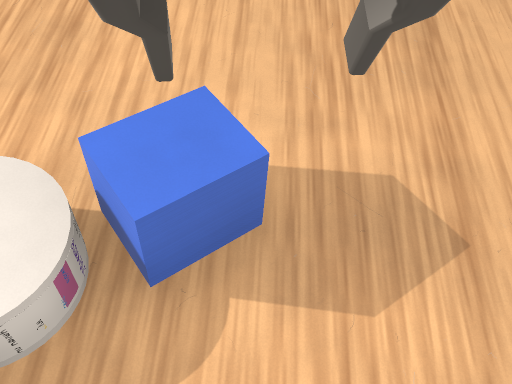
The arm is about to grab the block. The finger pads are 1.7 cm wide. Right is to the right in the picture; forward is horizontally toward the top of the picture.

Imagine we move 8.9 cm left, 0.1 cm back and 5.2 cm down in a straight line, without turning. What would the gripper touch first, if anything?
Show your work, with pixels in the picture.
Path of the gripper's tip: (261, 58) to (57, 145)
Height above the table: 8.8 cm to 3.6 cm
After 6.7 cm, a finger hits the block at (203, 132).
Answer: The block
